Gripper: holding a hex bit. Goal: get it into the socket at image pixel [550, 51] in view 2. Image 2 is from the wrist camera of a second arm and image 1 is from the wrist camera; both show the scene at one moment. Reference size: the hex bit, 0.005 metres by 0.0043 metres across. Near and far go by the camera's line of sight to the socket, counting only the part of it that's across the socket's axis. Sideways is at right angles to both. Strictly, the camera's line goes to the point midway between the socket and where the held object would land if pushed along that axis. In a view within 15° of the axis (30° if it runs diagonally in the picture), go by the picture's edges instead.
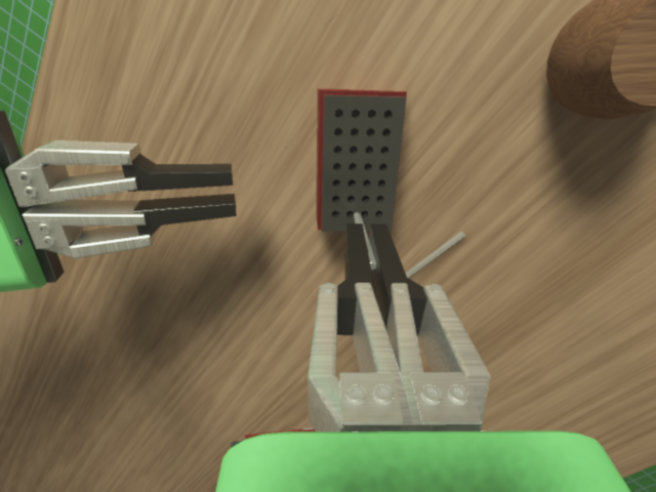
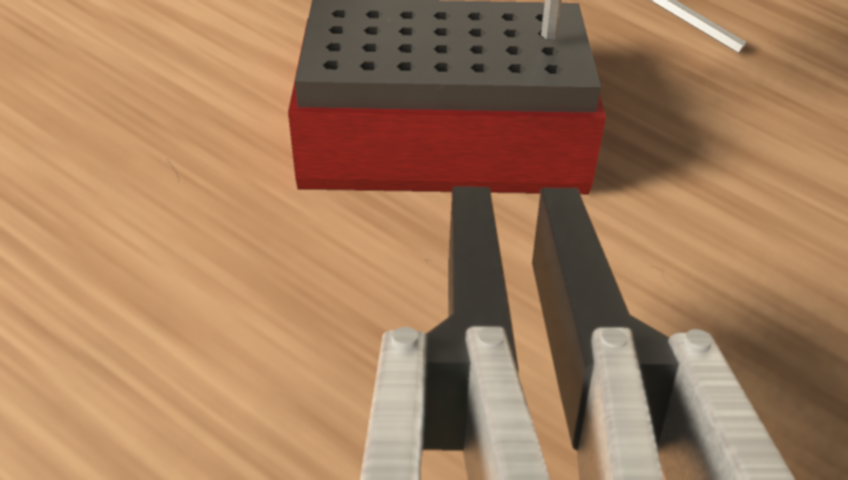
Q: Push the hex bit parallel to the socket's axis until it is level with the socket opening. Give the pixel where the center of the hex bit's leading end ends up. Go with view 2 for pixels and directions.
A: (548,43)
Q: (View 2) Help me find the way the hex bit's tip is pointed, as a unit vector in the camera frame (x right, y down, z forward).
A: [0.01, 0.68, 0.73]
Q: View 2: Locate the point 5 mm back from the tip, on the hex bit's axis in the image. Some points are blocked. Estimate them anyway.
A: (551,21)
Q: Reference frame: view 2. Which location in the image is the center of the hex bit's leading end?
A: (549,35)
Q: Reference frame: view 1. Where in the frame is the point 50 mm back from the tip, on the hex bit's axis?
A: (365,244)
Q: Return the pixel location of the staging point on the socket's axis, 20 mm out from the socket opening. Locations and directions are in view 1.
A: (354,225)
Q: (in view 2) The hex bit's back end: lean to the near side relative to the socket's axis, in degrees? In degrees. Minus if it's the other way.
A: +3
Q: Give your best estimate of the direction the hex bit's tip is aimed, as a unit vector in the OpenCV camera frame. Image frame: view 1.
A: [-0.02, -0.41, 0.91]
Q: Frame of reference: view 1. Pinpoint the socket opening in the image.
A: (350,214)
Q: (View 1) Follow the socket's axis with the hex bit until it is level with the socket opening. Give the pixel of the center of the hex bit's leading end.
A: (356,214)
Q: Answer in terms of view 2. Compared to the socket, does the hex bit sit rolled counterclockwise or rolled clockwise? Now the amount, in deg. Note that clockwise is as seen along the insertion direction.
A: Can't tell exactly from this view: probably between 6 degrees clockwise and 21 degrees counterclockwise. A closer look or another angle would help.
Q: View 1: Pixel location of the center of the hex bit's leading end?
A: (356,215)
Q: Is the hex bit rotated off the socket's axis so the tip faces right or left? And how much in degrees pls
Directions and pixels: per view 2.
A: right, 1 degree
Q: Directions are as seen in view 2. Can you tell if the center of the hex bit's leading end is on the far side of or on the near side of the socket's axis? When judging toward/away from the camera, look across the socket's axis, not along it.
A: far side
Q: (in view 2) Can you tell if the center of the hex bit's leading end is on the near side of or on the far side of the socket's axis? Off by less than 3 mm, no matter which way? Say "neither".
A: far side
